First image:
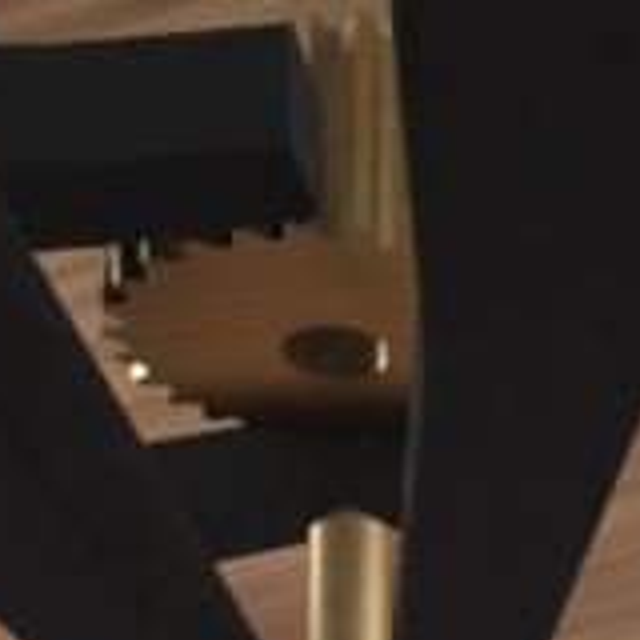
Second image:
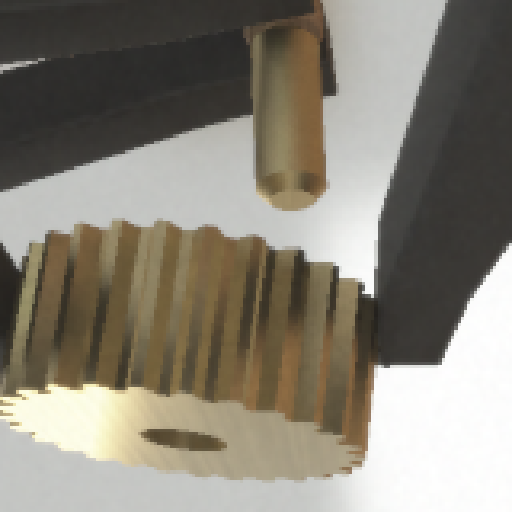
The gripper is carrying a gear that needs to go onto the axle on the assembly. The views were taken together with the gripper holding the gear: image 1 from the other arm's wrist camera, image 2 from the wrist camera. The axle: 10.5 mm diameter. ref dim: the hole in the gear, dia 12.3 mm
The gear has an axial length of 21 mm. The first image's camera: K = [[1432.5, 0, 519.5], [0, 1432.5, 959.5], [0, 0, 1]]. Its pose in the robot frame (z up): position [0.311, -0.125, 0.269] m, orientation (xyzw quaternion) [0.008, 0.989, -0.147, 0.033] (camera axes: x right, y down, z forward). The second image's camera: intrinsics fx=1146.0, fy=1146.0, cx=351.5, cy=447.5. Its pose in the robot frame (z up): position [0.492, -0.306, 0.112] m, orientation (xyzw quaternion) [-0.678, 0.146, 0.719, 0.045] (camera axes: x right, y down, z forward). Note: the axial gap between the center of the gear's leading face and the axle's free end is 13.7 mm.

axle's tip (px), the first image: (352, 524)
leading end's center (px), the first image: (335, 353)
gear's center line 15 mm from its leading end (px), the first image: (337, 224)
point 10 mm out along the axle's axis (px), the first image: (353, 449)
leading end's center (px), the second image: (205, 296)
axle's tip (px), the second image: (292, 200)
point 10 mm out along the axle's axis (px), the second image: (295, 263)
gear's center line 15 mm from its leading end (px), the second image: (190, 396)
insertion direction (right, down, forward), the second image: [-0.06, -0.96, 0.27]
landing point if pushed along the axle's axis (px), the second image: (202, 209)
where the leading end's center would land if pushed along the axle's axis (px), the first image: (333, 462)
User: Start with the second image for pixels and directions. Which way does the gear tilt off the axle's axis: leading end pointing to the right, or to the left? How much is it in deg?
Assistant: right, 9.3°
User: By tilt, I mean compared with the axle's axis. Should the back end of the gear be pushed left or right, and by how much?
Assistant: Right, 9.3°
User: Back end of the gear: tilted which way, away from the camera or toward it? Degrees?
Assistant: Away from the camera, 2.9°
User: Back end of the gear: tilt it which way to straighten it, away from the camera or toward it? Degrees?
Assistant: Toward the camera, 2.9°
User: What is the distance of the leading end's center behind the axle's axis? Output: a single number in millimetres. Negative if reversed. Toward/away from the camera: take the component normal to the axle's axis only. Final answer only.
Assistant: 2
